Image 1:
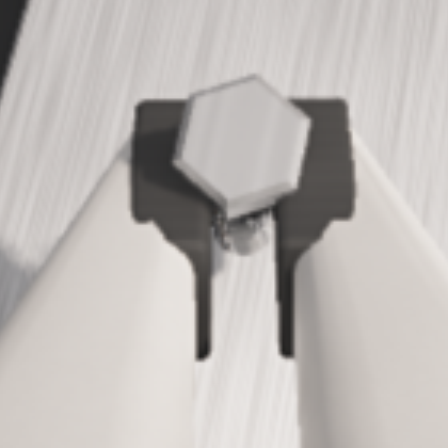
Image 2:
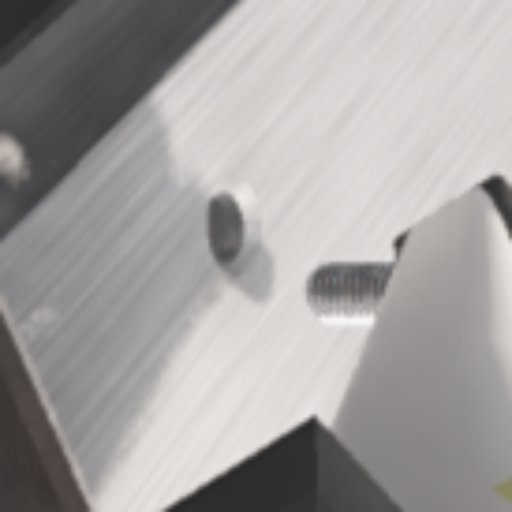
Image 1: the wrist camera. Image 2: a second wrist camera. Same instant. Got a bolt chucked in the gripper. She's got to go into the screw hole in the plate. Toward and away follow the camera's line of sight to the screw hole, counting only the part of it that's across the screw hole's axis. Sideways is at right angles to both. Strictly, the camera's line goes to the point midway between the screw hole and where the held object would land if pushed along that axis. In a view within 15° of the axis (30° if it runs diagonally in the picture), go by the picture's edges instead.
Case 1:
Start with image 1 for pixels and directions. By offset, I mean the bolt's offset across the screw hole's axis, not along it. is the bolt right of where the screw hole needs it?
yes
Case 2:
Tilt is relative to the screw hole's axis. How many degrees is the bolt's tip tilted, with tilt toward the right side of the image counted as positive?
6.0°
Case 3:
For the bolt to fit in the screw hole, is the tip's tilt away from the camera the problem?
Yes
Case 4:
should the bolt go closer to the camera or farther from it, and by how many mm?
closer to the camera, 3.7 mm
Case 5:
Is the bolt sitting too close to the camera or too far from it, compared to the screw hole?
Too far
